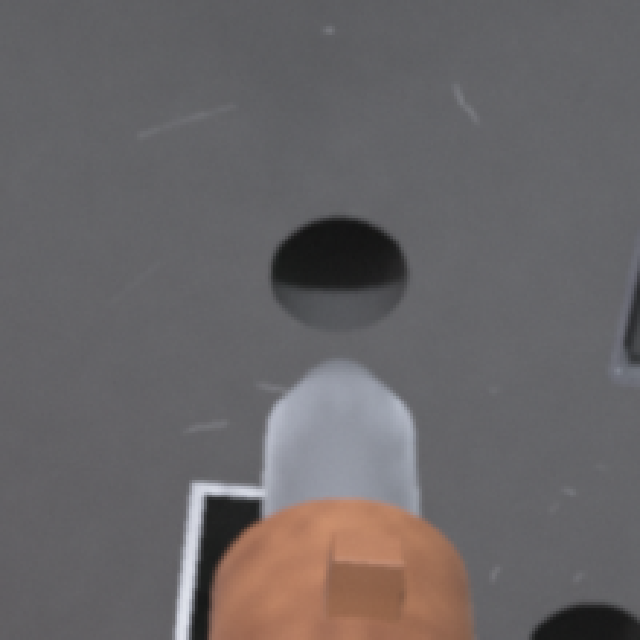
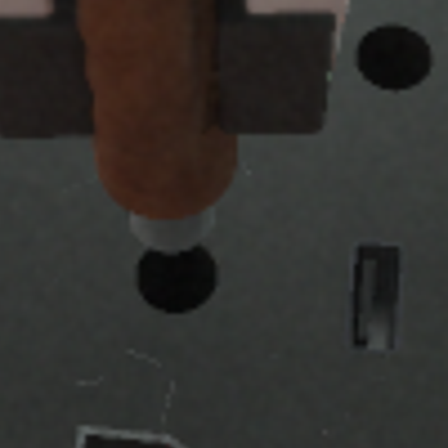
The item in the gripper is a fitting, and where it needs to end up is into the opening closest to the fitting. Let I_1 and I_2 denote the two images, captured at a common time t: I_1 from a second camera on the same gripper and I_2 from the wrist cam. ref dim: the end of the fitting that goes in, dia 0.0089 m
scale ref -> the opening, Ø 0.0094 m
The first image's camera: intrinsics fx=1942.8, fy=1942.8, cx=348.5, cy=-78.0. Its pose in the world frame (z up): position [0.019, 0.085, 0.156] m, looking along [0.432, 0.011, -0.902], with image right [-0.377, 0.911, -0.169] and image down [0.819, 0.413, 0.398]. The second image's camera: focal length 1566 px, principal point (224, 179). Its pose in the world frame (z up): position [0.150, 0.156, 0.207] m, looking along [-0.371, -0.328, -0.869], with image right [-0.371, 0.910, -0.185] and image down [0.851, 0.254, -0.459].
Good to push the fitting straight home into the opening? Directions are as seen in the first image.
Yes. It's lined up and straight, so guide it straight in.
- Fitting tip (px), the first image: (339, 388)
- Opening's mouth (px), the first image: (339, 275)
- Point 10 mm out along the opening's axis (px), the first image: (340, 369)
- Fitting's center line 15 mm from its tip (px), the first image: (341, 563)
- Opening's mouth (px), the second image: (176, 275)
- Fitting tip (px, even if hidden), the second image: (172, 231)
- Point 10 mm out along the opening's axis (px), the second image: (173, 238)
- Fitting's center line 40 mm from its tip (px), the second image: (156, 32)
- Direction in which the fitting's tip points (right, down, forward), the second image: [0.00, 0.45, 0.89]
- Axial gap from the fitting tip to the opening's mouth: 11.9 mm
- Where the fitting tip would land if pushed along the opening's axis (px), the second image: (176, 275)
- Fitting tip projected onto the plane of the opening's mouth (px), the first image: (338, 275)

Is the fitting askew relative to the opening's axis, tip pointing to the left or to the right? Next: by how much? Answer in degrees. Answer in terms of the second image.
0 degrees
